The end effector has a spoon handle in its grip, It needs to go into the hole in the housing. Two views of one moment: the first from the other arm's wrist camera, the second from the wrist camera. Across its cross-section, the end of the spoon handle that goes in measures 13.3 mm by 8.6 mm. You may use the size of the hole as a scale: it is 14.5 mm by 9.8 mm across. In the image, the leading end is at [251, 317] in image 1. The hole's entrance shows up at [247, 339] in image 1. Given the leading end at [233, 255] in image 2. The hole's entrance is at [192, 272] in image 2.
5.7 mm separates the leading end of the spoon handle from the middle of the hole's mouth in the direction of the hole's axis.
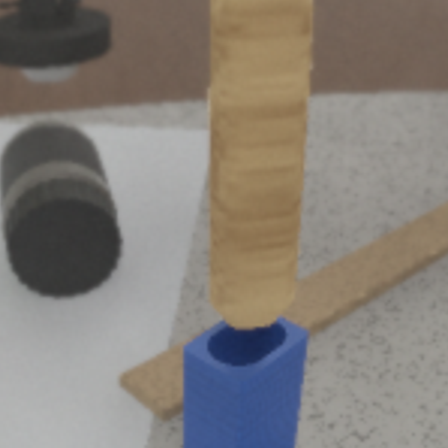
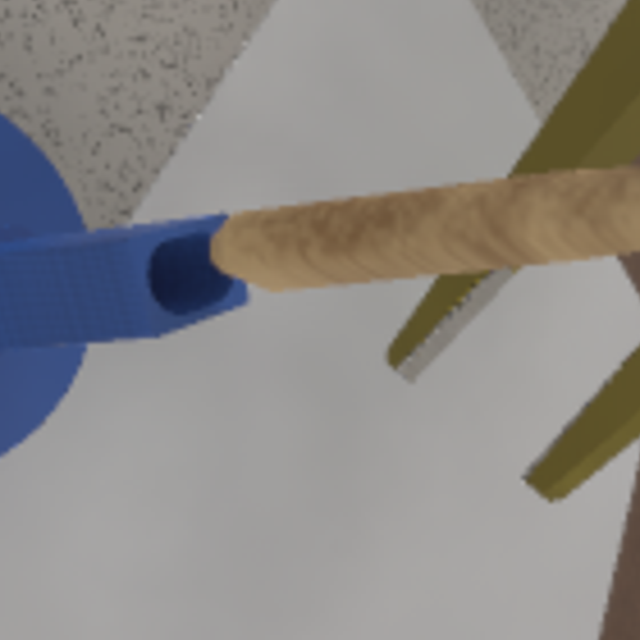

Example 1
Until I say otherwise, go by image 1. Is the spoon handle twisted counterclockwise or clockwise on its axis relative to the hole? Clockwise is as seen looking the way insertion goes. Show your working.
Across its leading end, its midline runs from [226, 321] to [275, 313]
Matched to the hole, that would run from [234, 329] to [267, 306]
So it's rolled about 34° clockwise
=> Clockwise
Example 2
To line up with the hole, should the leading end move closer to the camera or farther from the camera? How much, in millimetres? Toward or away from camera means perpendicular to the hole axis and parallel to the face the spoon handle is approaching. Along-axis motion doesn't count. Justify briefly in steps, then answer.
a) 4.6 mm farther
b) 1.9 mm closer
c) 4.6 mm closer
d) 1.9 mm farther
Image 1: leading end at [251, 317], hole at [247, 339]
Image 2: leading end at [233, 255], hole at [192, 272]
Let g be the gap along the axis, d the offset away from image 1's camera, and s the offset to the right in image 1
s ≈ 0.4 mm
In image 1 it looks 3.4 mm out along the axis: 0.8 g + 0.6 d = 3.4
In image 2 it looks 4.9 mm out along the axis: 0.73 g - 0.48 d - 0.49 s = 4.9
Solving: g = 5.7 mm, d = -1.9 mm
=> d
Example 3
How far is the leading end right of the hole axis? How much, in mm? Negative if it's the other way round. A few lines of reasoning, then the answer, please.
Leading end at [251, 317], hole at [247, 339]
Gap along the axis ≈ 5.7 mm
Pushed straight in, it lands at [249, 347]
Its miss has a component of 2.5 px right
Scale that way ≈ 6.29 px/mm
Offset = 2.5 / 6.29 = 0.4 mm
=> 0.4
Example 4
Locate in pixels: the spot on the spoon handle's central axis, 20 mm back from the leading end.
[255, 202]
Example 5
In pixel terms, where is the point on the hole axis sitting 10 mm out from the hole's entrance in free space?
[250, 287]
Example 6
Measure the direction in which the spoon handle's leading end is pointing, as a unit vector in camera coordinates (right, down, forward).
[0.02, 0.80, 0.60]
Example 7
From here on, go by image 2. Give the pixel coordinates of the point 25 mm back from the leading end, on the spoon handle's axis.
[402, 235]
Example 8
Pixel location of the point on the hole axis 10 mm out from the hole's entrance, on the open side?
[256, 265]
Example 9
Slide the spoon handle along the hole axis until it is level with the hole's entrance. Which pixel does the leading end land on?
[196, 259]
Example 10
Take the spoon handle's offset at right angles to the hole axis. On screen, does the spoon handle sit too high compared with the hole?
Yes
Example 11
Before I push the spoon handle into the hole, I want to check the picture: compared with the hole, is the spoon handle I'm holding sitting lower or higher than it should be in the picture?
higher
